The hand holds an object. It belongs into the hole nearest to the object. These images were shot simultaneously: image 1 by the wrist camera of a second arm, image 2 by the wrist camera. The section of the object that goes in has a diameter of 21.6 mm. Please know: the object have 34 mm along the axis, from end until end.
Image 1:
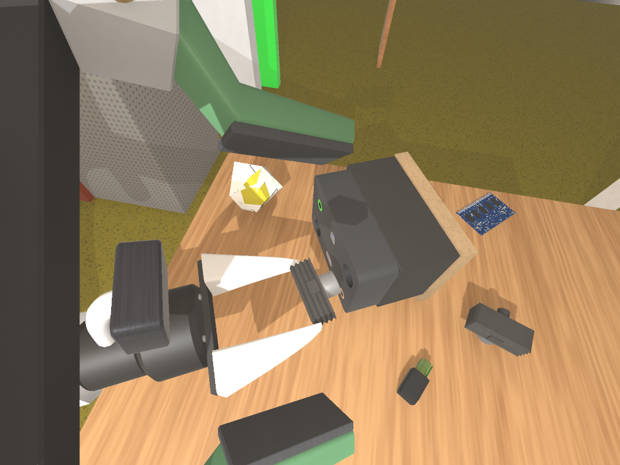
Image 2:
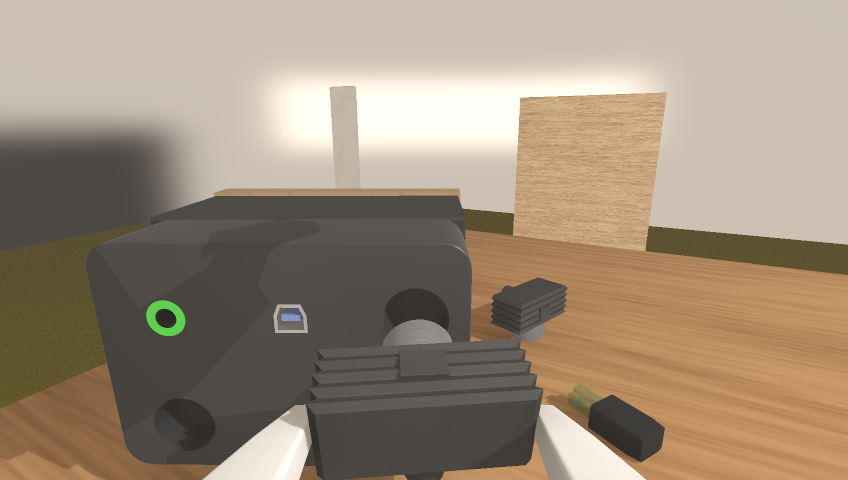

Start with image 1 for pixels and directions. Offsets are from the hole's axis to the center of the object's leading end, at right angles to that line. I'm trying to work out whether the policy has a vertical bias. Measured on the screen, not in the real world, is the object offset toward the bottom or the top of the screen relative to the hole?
Bottom

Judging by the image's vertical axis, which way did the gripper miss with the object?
Down

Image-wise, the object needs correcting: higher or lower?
Higher

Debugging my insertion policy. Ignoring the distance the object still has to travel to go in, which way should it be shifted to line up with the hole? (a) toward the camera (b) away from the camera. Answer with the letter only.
a

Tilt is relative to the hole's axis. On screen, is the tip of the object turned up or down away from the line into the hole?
up

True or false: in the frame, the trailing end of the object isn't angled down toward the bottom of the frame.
False

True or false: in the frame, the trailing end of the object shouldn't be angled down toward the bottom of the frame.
True

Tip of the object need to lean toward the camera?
No

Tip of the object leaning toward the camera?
Yes
